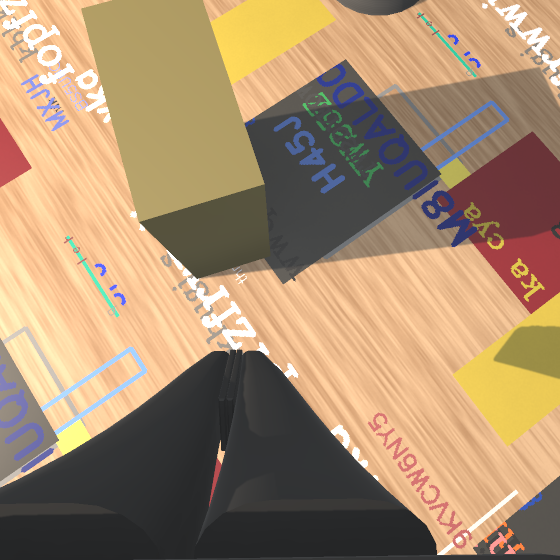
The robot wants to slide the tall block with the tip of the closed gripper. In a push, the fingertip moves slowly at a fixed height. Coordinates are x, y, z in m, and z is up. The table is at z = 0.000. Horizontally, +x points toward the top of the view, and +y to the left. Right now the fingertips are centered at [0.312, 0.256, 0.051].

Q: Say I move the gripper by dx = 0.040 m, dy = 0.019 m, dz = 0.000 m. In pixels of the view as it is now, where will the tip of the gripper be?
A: [167, 212]

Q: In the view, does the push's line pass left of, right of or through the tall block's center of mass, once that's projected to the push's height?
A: Left of it

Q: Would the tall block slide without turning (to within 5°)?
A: No.
